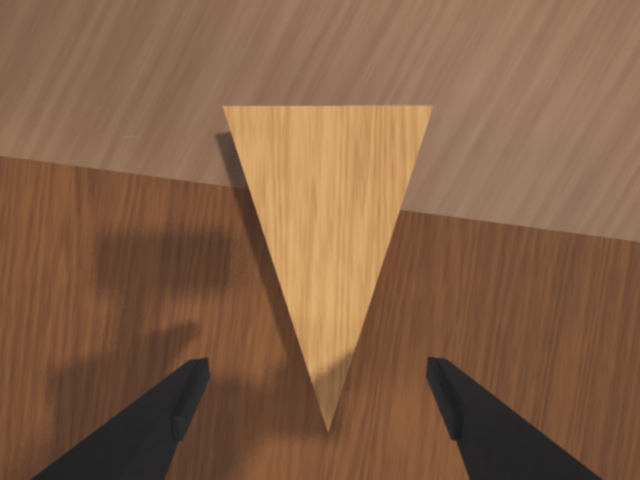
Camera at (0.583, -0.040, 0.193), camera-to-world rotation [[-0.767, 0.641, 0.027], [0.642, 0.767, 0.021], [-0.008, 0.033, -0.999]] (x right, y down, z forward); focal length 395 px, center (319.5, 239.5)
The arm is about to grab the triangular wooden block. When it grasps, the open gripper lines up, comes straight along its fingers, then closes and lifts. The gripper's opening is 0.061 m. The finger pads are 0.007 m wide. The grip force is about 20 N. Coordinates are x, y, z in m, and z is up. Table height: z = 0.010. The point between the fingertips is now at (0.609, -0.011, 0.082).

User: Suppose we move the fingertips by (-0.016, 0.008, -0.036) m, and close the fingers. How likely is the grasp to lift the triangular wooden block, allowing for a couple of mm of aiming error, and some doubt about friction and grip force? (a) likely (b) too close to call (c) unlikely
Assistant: c
